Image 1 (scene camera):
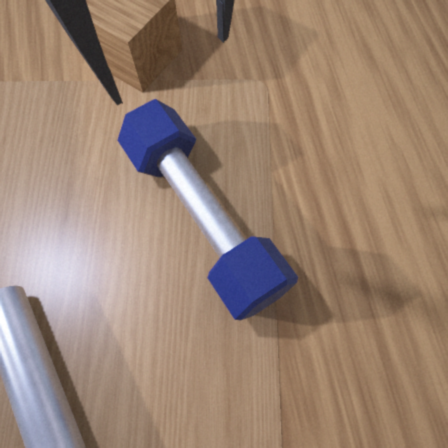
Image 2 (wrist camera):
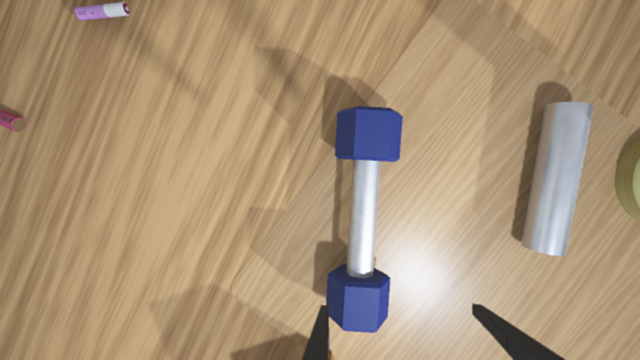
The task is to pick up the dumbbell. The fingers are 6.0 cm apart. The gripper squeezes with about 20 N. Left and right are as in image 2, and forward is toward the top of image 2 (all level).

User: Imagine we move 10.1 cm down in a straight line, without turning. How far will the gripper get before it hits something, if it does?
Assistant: All the way
